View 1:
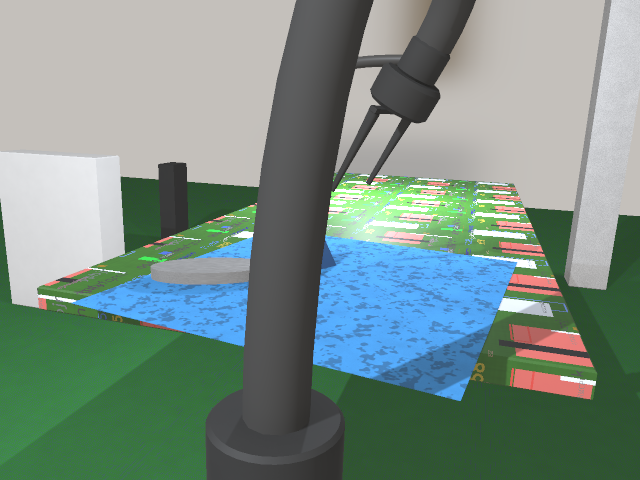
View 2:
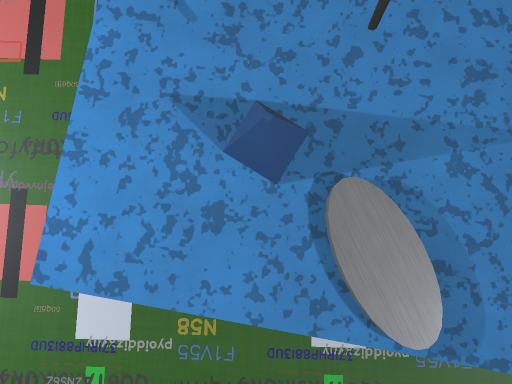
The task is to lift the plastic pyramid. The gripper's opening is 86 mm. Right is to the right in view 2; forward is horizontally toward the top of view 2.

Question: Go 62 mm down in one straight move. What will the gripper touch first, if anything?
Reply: Nothing
